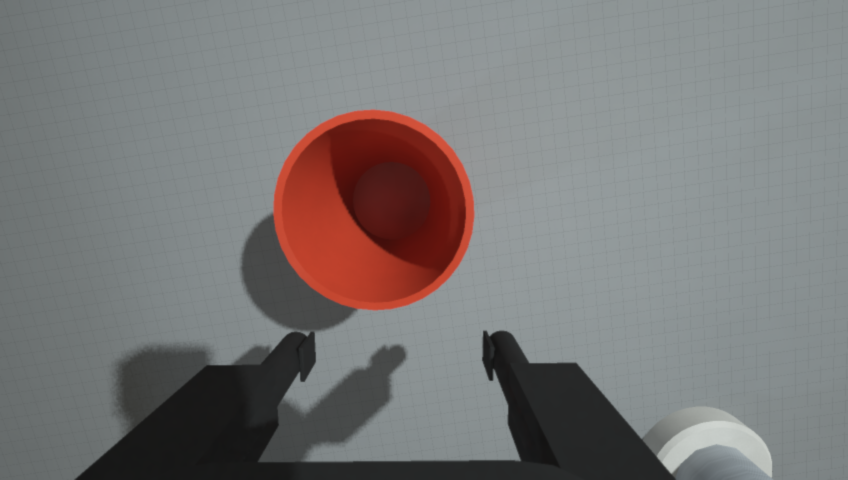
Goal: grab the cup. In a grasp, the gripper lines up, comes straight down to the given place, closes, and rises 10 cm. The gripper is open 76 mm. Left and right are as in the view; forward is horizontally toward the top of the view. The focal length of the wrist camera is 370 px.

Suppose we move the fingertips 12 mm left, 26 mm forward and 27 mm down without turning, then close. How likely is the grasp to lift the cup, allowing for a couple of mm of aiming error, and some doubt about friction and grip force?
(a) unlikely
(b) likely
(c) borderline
c
